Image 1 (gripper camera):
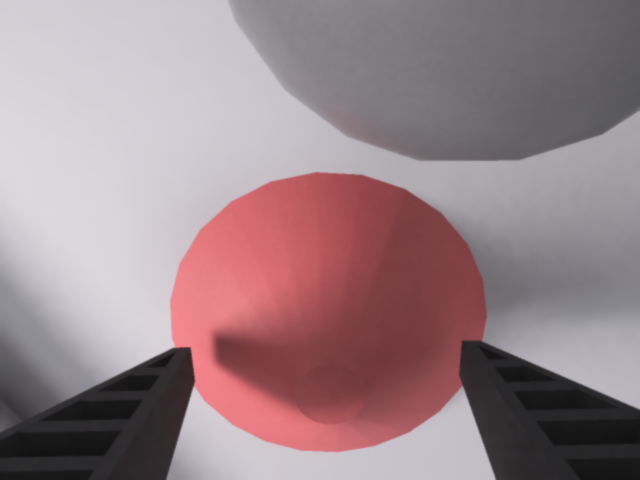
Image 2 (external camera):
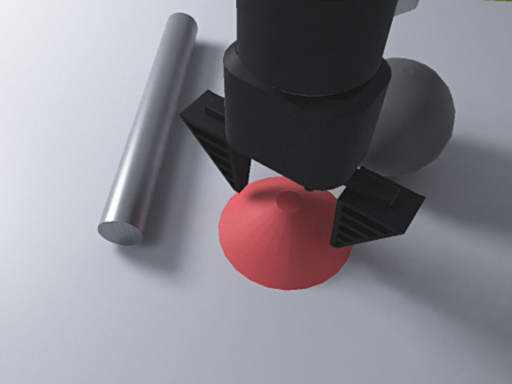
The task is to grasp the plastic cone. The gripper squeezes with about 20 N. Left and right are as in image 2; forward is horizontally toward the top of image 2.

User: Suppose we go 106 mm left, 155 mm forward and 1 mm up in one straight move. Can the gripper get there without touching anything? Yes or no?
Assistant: No
